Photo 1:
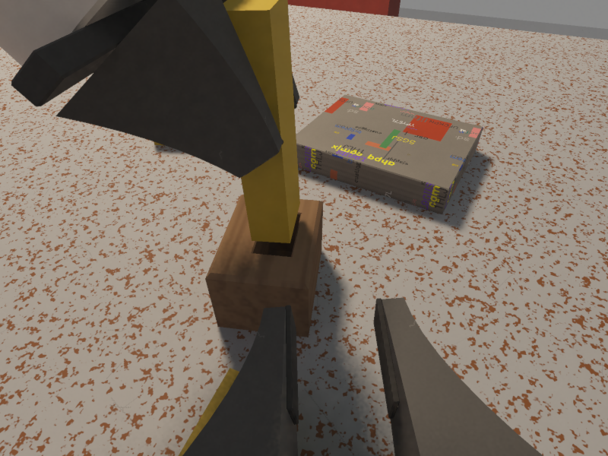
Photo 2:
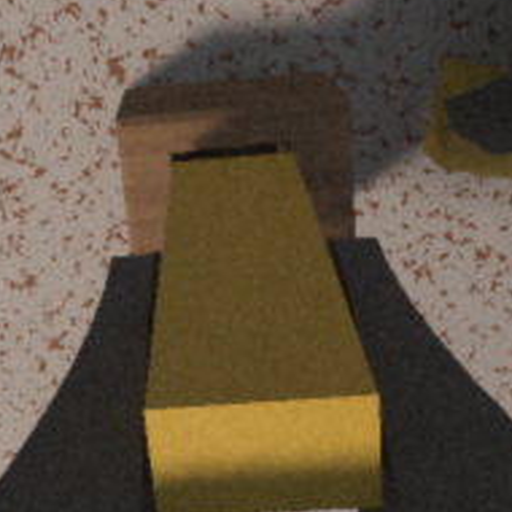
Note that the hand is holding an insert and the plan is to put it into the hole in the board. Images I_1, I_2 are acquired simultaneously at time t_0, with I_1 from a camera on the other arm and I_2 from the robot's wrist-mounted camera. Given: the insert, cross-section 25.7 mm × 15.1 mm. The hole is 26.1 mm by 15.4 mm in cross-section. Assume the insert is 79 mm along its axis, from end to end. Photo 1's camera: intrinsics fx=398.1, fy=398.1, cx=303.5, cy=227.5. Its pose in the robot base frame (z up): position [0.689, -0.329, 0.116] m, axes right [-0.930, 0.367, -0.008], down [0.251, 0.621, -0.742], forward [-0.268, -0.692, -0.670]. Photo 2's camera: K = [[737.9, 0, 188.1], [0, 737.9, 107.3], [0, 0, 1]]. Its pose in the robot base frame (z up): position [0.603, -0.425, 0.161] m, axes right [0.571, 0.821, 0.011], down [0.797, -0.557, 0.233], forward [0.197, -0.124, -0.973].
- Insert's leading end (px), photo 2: (235, 190)
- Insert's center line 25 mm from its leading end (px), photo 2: (241, 242)
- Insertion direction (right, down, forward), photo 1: [0.01, 0.74, 0.67]
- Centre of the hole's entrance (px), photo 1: (277, 231)
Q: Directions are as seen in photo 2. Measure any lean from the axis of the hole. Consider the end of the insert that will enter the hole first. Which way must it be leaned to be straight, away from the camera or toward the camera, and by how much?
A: Away from the camera, 2°
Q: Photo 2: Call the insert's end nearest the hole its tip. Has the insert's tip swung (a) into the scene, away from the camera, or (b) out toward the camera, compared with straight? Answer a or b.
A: b
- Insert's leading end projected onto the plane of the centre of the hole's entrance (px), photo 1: (277, 231)
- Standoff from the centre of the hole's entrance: 6.1 mm
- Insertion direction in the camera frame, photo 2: [-0.01, -0.23, 0.97]
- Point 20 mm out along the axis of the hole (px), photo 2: (240, 214)
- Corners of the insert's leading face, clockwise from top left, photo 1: (265, 201), (300, 203), (290, 243), (251, 240)
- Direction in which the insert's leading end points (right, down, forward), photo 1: [0.04, 0.77, 0.64]
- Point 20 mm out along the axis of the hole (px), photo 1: (275, 193)
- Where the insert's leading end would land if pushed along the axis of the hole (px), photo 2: (233, 181)
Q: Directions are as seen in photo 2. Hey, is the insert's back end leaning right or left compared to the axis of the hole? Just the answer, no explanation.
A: Left
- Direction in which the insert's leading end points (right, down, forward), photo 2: [0.02, -0.27, 0.96]
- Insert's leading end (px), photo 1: (277, 220)
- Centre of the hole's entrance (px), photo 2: (233, 181)
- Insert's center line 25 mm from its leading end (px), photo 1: (271, 167)
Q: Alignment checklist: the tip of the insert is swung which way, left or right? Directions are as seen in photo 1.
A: right
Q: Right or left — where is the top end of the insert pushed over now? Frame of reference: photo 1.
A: It is pushed over to the left.
